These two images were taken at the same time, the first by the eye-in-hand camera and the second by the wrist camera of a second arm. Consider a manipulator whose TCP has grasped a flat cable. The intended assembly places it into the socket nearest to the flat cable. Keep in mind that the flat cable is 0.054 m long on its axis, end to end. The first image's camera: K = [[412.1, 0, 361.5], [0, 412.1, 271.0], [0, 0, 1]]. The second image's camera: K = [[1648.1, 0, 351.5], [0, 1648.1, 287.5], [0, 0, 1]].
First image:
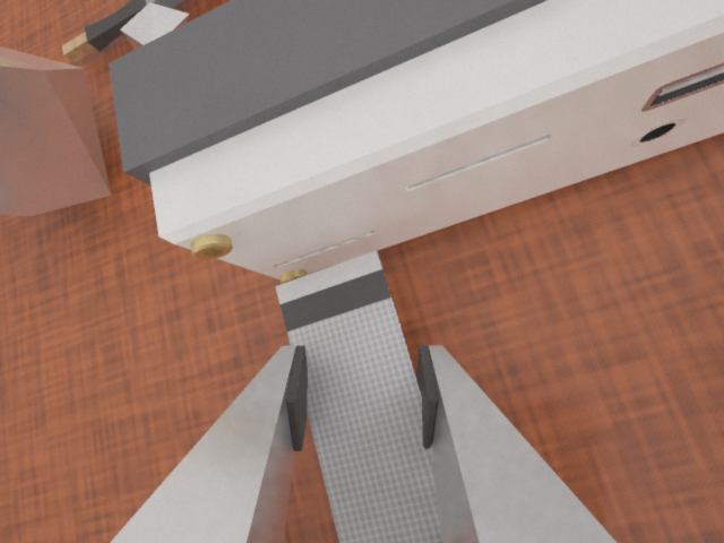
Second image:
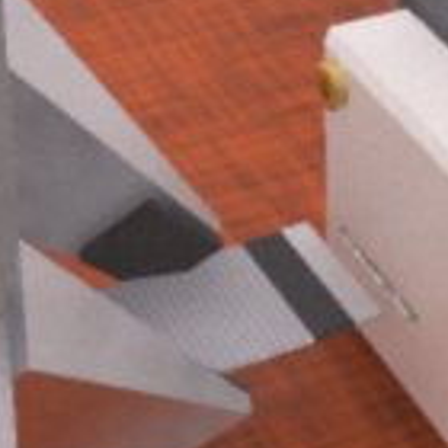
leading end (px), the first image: [325, 269]
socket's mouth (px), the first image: [323, 250]
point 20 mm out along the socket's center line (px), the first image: [346, 339]
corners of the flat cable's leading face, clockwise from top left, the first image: [275, 286], [376, 250], [377, 251], [277, 286]
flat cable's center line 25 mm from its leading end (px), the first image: [358, 388]
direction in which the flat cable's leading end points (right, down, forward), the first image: [-0.28, -0.94, 0.21]
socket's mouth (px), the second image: [376, 272]
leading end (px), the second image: [343, 268]
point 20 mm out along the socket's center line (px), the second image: [241, 312]
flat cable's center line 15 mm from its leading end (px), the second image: [241, 302]
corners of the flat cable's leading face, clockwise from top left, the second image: [306, 221], [383, 312], [383, 318], [307, 227]
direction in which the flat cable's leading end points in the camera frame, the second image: [0.89, -0.30, 0.33]
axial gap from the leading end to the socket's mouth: 5 mm
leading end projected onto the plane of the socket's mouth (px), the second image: [377, 258]
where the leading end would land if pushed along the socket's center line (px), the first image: [319, 247]
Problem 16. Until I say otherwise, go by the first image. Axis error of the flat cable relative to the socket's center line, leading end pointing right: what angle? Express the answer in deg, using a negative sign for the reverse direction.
-1
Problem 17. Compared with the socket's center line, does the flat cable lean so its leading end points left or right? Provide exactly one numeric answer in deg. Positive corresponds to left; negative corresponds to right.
1
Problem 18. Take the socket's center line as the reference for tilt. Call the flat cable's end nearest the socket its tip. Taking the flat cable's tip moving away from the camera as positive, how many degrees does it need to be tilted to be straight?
2°
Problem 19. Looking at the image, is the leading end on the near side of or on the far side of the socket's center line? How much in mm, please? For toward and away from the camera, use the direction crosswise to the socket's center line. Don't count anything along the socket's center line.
2 mm to the near side
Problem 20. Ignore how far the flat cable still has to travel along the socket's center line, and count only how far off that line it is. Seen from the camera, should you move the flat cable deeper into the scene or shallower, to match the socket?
Deeper
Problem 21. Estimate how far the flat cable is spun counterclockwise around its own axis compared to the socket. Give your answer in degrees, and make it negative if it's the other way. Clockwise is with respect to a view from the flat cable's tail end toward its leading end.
1
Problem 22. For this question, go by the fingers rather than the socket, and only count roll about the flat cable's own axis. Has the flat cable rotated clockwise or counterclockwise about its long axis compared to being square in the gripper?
counterclockwise
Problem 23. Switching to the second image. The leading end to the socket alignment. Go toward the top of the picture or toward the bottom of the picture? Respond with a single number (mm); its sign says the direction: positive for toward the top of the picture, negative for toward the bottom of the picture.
-2
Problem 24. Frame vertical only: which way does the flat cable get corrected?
Toward the bottom
